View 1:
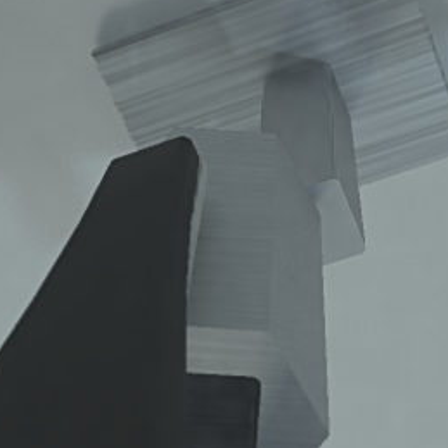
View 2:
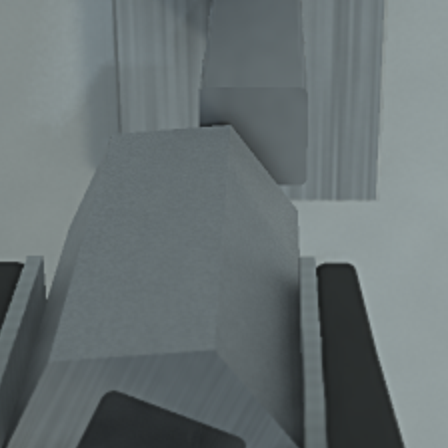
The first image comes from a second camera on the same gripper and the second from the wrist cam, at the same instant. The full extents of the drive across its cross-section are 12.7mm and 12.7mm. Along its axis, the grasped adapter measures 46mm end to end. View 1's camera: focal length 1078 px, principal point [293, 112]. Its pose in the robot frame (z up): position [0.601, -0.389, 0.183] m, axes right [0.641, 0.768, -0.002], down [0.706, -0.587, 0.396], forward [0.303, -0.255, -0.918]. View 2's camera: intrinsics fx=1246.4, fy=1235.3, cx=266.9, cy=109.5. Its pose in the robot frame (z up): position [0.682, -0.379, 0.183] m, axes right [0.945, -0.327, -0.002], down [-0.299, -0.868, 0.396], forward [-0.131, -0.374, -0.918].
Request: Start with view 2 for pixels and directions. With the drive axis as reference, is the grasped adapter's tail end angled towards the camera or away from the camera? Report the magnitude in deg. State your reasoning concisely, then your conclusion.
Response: Leading end at [183, 217]
30 mm back along its center line: [163, 363]
If it were straight, that would be at [163, 363]
The difference has a component of 0.0 px towards the camera
At about 8.51 px/mm, that's 0.0 / 8.51 = 0.0 mm
Its tail end leans asin(0.0 / 30) = 0° that way
Final answer: 0 degrees
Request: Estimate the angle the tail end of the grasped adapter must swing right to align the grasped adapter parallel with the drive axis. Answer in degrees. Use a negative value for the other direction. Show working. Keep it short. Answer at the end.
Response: Leading end at [183, 217]
30 mm back along its center line: [163, 363]
If it were straight, that would be at [163, 363]
The difference has a component of 0.0 px left
At about 10.29 px/mm, that's 0.0 / 10.29 = 0.0 mm
Its tail end leans asin(0.0 / 30) = 0° that way
Final answer: 0
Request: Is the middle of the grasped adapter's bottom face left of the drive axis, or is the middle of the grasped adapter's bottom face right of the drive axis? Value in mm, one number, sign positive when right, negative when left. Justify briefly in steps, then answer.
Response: Leading end at [183, 217], drive at [253, 137]
Gap along the axis ≈ 1.6 mm
Pushed straight on, it lands at [184, 211]
Its miss has a component of 62.7 px left
Scale that way ≈ 8.41 px/mm
Offset = 62.7 / 8.41 = 7.5 mm
Final answer: -7.5
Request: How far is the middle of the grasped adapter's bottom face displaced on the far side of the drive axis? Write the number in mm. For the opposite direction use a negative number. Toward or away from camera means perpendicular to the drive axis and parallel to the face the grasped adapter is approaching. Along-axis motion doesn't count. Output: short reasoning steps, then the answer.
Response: View 2: leading end at [183, 217], drive at [253, 137]
View 1: leading end at [221, 207], drive at [310, 228]
Let g be the gap along the axis, d the offset away from view 2's camera, and s the offset to the right in view 2
s ≈ -7.5 mm
In view 2 it looks 10.0 mm out along the axis: 0.42 g + 0.91 d + 0.06 s = 10.0
In view 1 it looks -12.2 mm across the axis (right is positive): -0.97 d + 0.24 s = -12.2
Solving: g = 1.7 mm, d = 10.7 mm
Final answer: 10.7
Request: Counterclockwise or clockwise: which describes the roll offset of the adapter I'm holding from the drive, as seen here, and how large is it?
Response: Clockwise, 25°.
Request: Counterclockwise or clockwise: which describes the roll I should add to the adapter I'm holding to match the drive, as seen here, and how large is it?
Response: Counterclockwise, 25°.
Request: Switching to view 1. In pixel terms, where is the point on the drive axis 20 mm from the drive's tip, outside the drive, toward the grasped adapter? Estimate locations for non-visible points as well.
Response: [312, 308]
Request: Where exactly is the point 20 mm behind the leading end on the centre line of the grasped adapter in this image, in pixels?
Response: [210, 285]
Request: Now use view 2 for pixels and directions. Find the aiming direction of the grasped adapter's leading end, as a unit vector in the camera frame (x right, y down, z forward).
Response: [0.00, -0.40, 0.92]
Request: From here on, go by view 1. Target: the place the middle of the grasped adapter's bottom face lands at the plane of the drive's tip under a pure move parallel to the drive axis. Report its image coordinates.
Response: [222, 201]
